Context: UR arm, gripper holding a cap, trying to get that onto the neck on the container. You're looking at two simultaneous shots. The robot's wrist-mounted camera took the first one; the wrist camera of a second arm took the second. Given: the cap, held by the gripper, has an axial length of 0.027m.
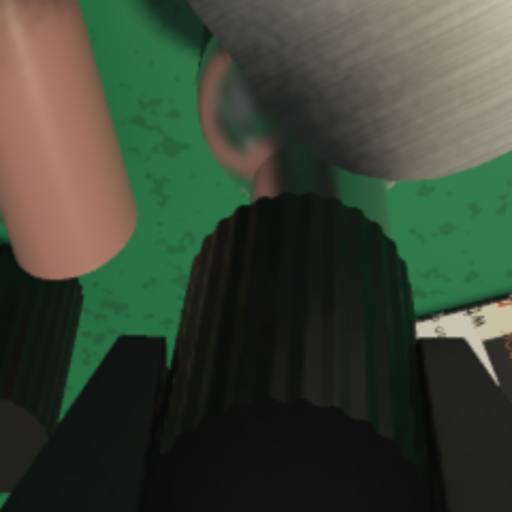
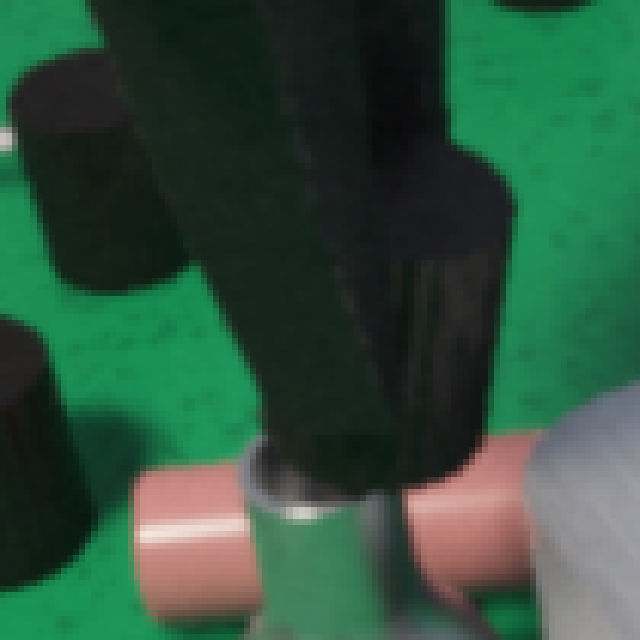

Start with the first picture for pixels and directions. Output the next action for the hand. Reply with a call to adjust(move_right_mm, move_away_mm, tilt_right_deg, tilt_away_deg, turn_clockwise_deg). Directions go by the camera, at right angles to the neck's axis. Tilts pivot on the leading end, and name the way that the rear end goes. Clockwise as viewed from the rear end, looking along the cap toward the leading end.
adjust(2.3, 5.6, 2, 13, 0)
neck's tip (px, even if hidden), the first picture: (322, 313)
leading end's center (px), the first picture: (299, 295)
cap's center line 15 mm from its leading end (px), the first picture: (293, 409)
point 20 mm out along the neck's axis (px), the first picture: (330, 511)
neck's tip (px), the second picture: (316, 460)
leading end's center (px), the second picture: (372, 423)
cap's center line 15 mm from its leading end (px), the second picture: (385, 299)
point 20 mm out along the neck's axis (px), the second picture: (280, 297)
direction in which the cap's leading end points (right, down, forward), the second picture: [-0.16, 0.76, 0.63]
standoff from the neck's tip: 3 mm
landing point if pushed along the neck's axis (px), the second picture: (376, 444)
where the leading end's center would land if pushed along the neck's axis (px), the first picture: (299, 273)
